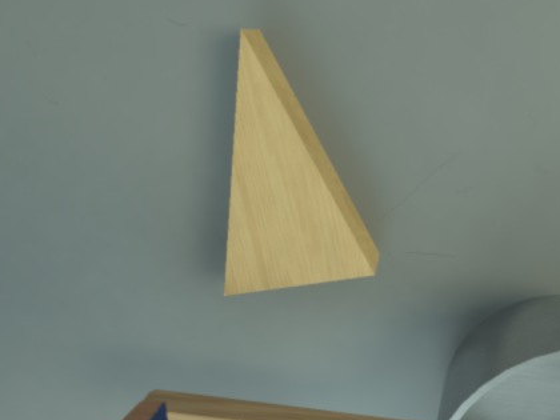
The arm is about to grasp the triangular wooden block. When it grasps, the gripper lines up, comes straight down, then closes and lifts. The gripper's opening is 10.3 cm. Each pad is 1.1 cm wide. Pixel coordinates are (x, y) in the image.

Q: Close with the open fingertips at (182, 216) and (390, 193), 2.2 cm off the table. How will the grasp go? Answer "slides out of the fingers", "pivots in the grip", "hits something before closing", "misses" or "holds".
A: holds
